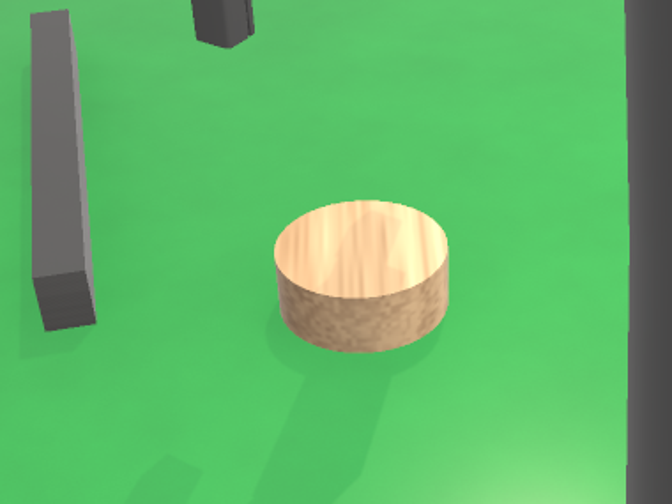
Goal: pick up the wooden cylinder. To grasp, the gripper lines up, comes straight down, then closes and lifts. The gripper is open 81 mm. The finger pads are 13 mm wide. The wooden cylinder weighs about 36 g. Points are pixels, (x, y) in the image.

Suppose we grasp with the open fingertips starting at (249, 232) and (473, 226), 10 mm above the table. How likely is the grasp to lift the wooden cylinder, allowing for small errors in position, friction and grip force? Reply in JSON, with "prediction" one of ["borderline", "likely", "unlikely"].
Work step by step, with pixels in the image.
Way in: clear.
The fingers overlap it by 12 mm from their tips.
They only catch its edge, so the first finger pushes it aside.
Answer: {"prediction": "unlikely"}
